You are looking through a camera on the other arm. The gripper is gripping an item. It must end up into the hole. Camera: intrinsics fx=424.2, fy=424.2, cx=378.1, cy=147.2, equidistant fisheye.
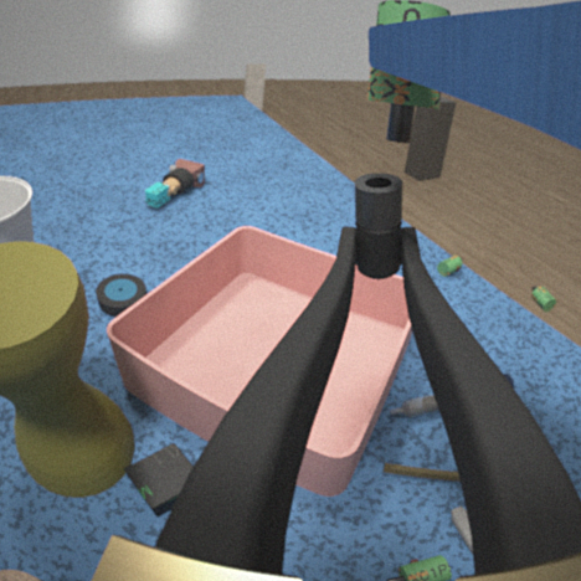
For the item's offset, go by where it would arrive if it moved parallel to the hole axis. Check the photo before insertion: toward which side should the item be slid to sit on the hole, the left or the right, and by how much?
The left, 4 mm
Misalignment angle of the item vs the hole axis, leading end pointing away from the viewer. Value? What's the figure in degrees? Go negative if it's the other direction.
-13
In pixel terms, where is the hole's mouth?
(378, 182)
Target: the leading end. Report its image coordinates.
(398, 141)
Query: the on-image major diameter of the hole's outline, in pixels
27 px
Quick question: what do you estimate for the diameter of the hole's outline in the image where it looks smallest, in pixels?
11 px
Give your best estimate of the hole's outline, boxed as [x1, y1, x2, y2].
[365, 177, 392, 187]
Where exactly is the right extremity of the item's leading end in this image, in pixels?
(410, 142)
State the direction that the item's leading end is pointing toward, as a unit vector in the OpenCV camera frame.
[-0.12, 0.99, 0.12]
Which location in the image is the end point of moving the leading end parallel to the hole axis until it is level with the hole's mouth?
(397, 182)
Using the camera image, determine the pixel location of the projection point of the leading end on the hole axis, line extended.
(378, 141)
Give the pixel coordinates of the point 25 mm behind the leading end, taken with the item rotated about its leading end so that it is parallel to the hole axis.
(399, 24)
